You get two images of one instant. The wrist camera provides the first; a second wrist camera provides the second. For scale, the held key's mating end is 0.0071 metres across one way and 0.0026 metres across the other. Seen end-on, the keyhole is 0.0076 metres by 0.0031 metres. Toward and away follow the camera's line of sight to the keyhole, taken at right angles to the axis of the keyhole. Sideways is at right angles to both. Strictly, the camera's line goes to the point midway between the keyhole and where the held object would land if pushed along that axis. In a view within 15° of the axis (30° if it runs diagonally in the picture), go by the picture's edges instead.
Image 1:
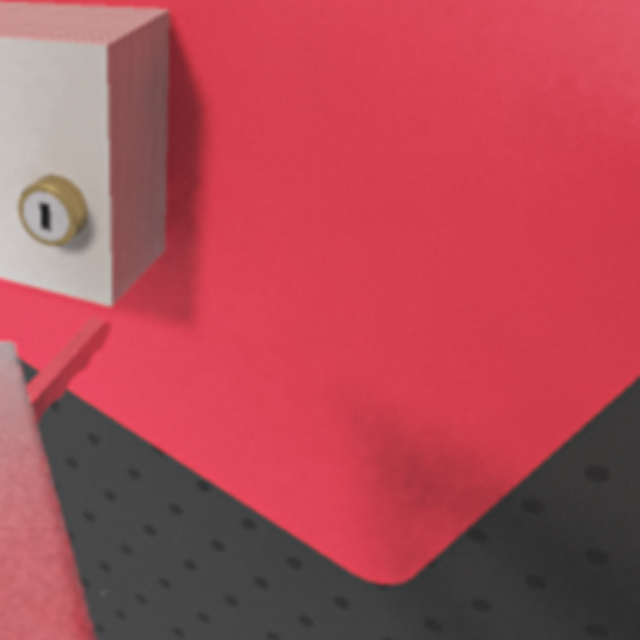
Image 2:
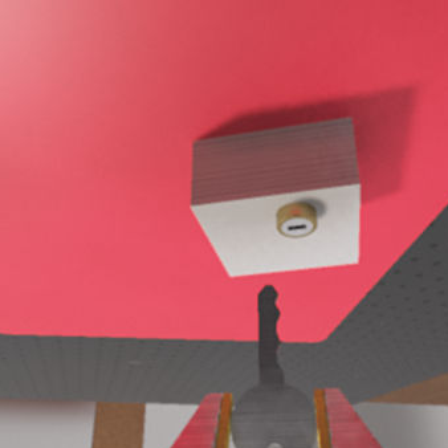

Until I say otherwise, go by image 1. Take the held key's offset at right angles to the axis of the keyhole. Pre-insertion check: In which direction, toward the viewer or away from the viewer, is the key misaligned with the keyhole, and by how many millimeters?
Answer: Toward the viewer, 31.6 mm
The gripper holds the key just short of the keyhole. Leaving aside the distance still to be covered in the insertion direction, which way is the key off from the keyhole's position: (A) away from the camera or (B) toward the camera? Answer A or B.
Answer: B
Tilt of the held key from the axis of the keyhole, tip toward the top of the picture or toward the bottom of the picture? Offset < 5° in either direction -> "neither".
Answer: neither
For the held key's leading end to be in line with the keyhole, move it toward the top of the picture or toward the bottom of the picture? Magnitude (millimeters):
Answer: 25.3 mm up
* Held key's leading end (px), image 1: (104,325)
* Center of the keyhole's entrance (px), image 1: (45,216)
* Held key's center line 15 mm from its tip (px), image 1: (64,371)
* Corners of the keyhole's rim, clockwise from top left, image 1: (39,201), (50,203), (51,231), (41,229)
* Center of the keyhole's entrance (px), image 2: (297,227)
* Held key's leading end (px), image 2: (268,286)
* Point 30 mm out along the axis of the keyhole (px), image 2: (301,293)
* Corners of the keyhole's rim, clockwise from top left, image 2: (287,226), (305,224), (306,228), (288,230)
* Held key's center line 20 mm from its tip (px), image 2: (271,349)
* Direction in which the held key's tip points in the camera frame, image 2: [-0.04, -0.93, 0.37]
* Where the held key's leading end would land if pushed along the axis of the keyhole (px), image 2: (264,165)
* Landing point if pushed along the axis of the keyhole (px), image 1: (199,222)
